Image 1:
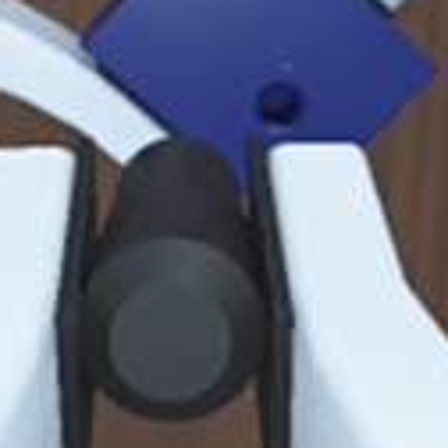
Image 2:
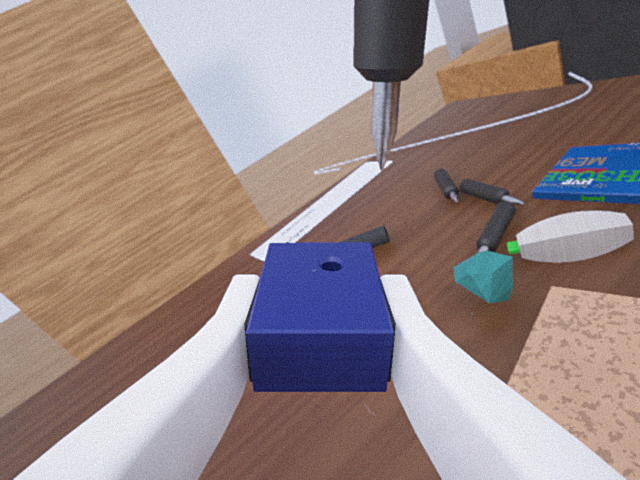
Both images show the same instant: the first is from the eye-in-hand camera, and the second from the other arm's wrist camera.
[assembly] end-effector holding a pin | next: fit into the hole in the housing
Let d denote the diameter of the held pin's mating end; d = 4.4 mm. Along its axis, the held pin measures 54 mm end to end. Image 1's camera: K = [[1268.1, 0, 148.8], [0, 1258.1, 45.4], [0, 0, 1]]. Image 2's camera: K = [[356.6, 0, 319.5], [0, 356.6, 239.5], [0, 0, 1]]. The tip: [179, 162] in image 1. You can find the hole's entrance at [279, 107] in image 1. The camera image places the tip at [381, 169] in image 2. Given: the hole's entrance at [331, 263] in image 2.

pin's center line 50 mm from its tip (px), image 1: [171, 318]
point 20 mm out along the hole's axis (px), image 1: [295, 146]
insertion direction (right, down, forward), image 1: [0.02, -0.15, 0.99]
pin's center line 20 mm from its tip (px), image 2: [388, 40]
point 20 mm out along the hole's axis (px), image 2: [333, 181]
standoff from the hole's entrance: 25.1 mm
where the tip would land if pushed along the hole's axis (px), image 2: [371, 284]
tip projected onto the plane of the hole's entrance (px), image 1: [179, 111]
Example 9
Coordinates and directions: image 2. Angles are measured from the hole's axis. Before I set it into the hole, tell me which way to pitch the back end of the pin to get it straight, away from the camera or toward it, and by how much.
Away from the camera by 3°
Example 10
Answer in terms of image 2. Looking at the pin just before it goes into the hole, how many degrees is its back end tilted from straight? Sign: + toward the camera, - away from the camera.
+3°
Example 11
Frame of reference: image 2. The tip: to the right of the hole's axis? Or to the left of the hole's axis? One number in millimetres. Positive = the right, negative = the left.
9.0
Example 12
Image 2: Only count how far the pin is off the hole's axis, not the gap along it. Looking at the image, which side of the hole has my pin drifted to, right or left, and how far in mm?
Right, 9.0 mm
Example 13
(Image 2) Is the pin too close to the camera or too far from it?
Too close
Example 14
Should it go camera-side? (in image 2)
No.
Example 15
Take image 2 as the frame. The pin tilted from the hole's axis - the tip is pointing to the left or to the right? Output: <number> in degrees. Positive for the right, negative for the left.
2
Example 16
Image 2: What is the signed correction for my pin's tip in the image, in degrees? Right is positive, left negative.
-2°
